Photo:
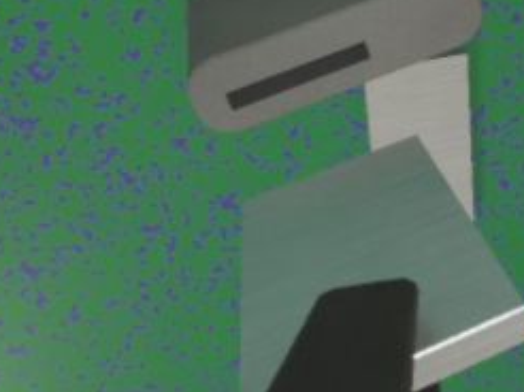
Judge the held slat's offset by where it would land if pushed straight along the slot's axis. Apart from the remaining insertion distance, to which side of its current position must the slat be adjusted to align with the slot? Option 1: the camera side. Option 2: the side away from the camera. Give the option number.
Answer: 2

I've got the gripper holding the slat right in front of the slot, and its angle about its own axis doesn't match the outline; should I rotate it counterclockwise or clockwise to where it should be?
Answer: Rotate it 2° counterclockwise.

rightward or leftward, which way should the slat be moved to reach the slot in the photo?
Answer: leftward

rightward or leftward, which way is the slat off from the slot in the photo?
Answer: rightward

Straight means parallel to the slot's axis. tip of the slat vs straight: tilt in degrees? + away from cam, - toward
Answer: +12°

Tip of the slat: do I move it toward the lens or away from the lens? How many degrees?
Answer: Toward the lens, 12°
